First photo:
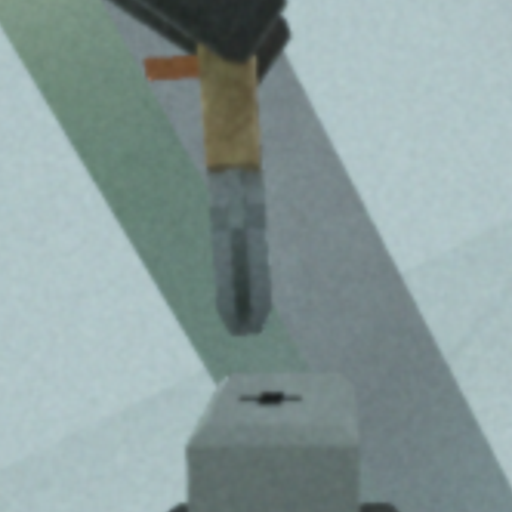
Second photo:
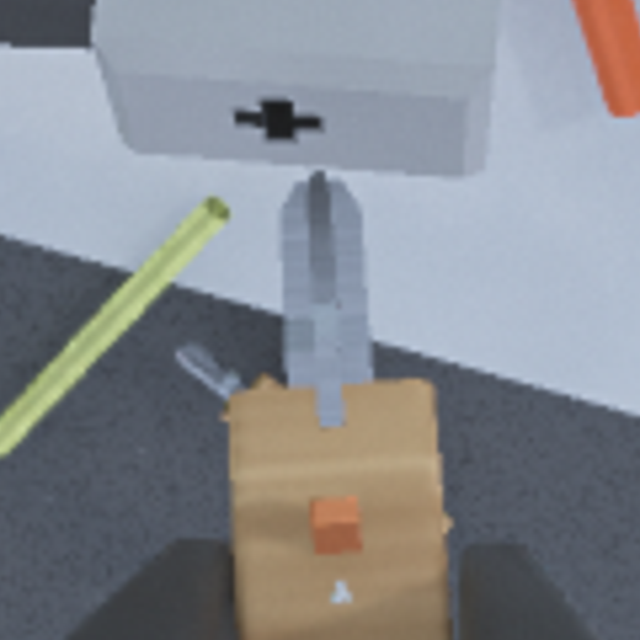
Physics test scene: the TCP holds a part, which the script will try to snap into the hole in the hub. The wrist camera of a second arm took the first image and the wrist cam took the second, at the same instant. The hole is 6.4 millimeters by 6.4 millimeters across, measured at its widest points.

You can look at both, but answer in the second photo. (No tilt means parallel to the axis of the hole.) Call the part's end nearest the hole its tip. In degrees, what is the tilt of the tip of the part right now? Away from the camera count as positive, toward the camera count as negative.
+4°
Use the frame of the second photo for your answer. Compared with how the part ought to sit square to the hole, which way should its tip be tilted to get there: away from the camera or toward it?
Toward it
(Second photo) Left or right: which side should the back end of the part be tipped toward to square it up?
Left
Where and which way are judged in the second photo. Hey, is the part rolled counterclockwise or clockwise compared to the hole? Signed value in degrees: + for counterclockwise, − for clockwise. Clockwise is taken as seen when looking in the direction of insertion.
1
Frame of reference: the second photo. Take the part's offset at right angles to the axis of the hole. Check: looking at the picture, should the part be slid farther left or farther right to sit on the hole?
Farther left
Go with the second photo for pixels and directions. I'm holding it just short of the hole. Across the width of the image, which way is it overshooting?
To the right.
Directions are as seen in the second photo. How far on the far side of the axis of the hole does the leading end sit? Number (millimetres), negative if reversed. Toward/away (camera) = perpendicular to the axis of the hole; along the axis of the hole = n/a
-3.0
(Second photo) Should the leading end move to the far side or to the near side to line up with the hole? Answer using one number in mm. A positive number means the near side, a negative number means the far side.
-3.0
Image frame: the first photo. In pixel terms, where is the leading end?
[246, 335]
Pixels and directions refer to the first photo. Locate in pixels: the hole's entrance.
[271, 398]
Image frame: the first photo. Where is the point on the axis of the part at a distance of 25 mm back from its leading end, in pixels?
[230, 87]
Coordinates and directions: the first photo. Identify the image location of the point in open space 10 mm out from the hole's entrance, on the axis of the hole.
[269, 299]
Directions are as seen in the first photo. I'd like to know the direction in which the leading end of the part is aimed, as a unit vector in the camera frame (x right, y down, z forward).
[0.06, 0.99, 0.09]
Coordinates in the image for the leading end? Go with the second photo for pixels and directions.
[318, 182]
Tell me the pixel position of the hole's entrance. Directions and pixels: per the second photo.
[278, 120]
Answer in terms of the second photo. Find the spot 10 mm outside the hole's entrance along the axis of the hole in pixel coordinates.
[263, 248]
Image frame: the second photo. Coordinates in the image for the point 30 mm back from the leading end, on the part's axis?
[342, 596]
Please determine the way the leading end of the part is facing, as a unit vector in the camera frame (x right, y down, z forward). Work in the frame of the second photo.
[-0.07, -0.92, 0.38]
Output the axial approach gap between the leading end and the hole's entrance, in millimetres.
5.9 mm
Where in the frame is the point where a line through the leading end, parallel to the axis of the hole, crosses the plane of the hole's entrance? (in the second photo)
[326, 107]
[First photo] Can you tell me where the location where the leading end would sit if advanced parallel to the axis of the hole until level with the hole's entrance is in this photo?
[247, 391]
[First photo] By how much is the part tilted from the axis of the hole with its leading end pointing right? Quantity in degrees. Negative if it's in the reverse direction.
3
